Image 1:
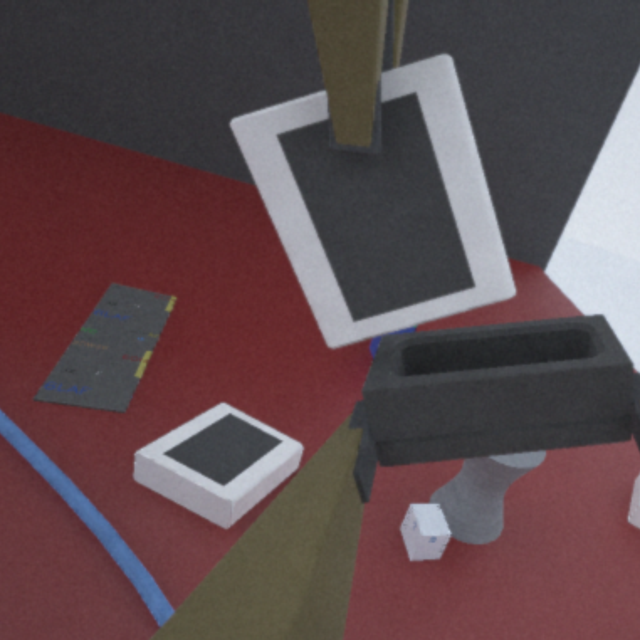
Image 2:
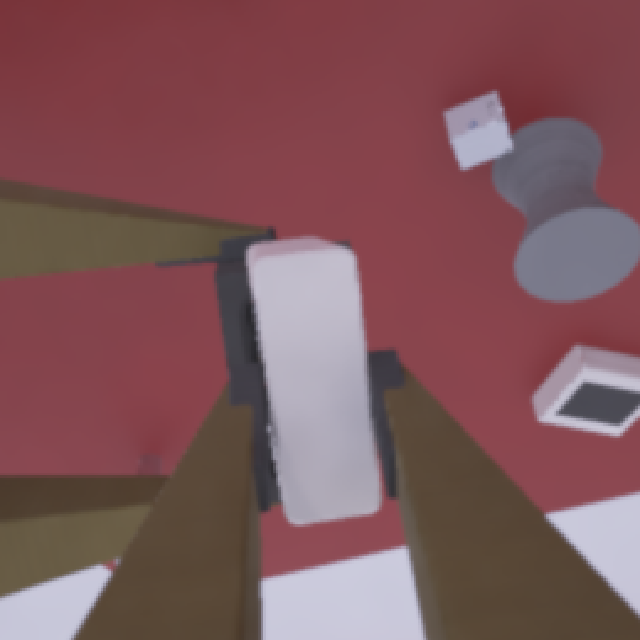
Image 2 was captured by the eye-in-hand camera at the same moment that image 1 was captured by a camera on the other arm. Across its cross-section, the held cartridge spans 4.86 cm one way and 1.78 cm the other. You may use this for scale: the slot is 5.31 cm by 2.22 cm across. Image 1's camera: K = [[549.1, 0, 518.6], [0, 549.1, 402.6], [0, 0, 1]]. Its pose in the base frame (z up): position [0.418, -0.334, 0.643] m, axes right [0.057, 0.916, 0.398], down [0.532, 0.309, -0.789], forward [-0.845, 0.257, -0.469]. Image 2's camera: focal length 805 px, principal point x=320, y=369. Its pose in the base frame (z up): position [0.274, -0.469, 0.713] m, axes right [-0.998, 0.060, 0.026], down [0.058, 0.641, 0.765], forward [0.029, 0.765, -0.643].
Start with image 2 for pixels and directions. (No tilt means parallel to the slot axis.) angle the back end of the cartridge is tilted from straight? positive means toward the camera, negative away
+11°
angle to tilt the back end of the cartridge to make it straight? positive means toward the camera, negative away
-11°
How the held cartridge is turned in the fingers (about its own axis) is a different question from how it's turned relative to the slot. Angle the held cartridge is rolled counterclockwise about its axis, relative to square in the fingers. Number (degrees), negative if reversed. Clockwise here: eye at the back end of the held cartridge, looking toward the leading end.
+1
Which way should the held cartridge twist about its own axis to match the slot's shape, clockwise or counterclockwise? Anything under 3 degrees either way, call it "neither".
neither
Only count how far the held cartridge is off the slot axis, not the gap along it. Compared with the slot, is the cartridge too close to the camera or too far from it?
Too close
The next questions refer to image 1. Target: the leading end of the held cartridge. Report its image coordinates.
x=424, y=314
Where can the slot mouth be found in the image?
x=495, y=347
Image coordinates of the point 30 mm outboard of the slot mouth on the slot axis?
x=484, y=232
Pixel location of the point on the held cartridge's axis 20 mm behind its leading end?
x=397, y=237
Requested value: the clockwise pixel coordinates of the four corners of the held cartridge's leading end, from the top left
x=344, y=330, x=510, y=282, x=514, y=297, x=330, y=349
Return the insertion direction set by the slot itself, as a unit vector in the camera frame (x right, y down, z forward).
[0.07, 0.87, 0.49]
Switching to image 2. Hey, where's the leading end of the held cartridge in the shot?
x=295, y=342
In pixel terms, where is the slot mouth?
x=298, y=391
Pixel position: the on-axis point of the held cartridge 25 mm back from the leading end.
x=305, y=362
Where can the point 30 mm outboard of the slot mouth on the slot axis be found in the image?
x=301, y=445
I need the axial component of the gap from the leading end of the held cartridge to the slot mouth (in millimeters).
10.6
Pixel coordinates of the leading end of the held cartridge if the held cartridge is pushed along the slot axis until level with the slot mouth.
x=295, y=327
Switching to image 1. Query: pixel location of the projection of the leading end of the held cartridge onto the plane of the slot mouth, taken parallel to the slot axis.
x=430, y=352
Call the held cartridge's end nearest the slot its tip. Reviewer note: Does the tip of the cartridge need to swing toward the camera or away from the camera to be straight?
The tip needs to swing 5° away from the camera.
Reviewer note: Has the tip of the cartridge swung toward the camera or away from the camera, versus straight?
The tip has swung 5° toward the camera.
